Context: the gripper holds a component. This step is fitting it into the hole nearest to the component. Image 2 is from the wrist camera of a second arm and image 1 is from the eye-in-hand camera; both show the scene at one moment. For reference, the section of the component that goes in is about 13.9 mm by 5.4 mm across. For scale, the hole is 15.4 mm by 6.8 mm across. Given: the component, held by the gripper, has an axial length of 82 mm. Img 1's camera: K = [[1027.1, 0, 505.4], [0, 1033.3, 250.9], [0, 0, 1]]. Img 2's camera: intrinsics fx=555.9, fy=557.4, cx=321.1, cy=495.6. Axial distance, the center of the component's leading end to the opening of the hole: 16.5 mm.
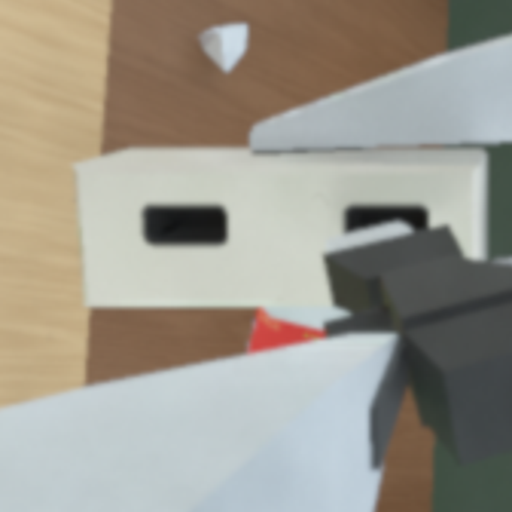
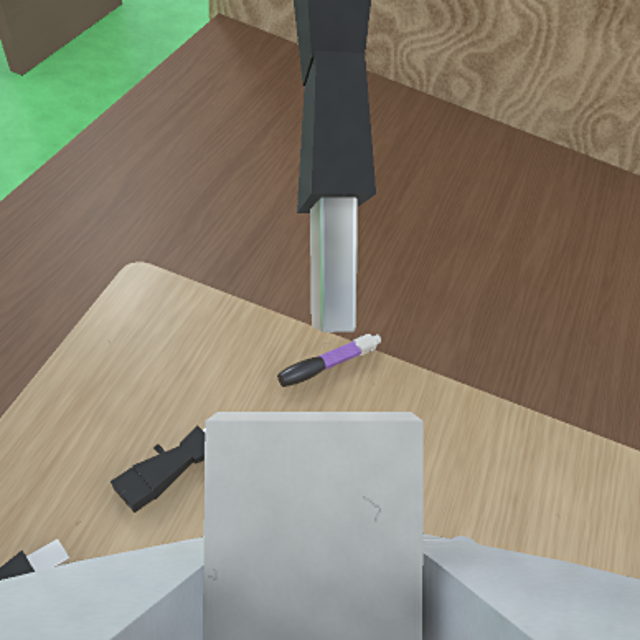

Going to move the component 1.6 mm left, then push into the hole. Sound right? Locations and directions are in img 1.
No. That move goes the wrong way. Swing the component's rear end 21 degrees left, pivoting on its leading end. Turn it 10 degrees clockwise, as seen from its rear end. Shift the component 1.6 mm right. Then push it straight in.

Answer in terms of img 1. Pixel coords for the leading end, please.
(365, 244)

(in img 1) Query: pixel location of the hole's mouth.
(386, 225)

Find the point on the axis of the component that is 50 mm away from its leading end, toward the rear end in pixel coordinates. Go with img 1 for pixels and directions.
(452, 313)

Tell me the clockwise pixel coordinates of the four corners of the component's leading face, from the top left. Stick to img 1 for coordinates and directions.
(326, 238), (399, 221), (404, 249), (332, 267)

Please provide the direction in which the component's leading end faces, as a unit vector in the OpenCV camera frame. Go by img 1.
[-0.35, -0.19, 0.92]

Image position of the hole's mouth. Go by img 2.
(334, 429)

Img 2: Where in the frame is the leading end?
(332, 328)

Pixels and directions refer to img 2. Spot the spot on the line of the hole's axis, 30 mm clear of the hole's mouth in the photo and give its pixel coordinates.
(335, 241)

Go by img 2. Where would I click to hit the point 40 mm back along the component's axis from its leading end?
(331, 24)

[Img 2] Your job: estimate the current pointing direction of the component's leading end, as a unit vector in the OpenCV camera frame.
[0.01, 0.94, 0.35]

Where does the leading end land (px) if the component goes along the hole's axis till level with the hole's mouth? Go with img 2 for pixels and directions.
(331, 430)

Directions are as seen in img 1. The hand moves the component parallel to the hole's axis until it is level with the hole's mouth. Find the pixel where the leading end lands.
(378, 227)
